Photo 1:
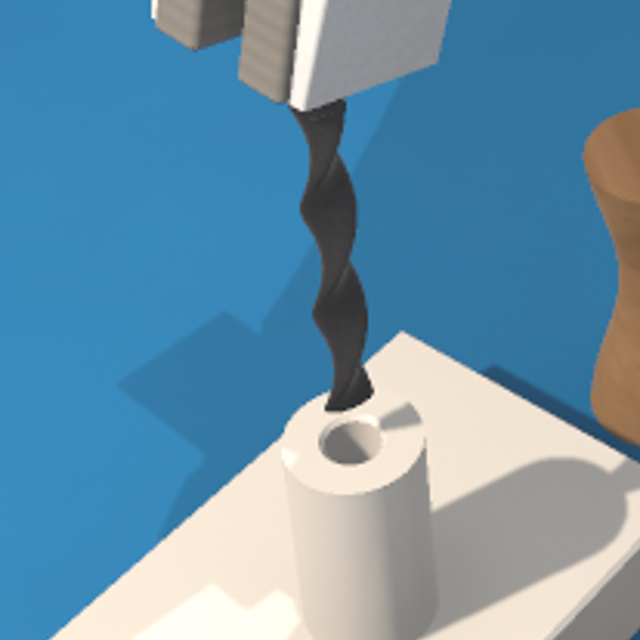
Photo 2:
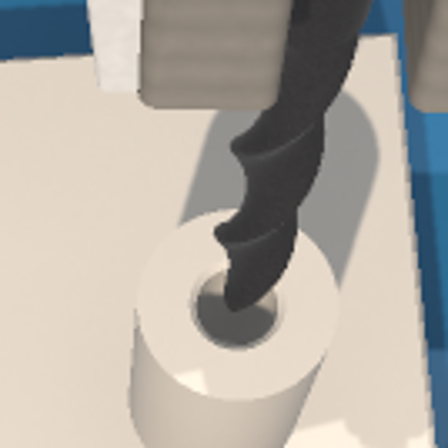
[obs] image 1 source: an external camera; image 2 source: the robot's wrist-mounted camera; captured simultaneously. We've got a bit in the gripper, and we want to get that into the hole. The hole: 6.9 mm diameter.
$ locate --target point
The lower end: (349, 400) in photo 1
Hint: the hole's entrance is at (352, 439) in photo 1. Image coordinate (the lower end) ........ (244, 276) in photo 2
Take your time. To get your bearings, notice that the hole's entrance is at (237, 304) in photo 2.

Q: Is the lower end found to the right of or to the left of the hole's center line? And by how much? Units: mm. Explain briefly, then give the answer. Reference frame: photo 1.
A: Lower end at (349, 400), hole at (352, 439)
Gap along the axis ≈ 6.4 mm
Pushed straight in, it lands at (353, 438)
Its miss has a component of 0.7 px right
Scale that way ≈ 8.51 px/mm
Offset = 0.7 / 8.51 = 0.1 mm
Answer: Right, 0.1 mm
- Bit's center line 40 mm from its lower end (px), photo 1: (320, 137)
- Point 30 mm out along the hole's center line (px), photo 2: (274, 159)
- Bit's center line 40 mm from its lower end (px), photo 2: (302, 45)
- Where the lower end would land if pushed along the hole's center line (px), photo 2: (237, 302)
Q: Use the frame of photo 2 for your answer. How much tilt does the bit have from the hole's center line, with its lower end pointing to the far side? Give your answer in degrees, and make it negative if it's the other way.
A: 0
